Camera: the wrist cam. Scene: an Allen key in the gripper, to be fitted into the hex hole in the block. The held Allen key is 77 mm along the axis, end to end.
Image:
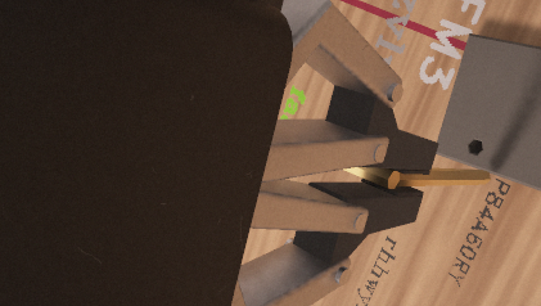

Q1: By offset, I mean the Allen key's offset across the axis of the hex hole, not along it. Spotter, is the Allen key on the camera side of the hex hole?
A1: Yes

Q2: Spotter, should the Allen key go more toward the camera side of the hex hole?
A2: No

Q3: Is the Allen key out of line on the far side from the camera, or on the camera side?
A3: On the camera side, 7.4 mm.

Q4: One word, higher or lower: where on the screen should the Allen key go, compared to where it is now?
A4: higher
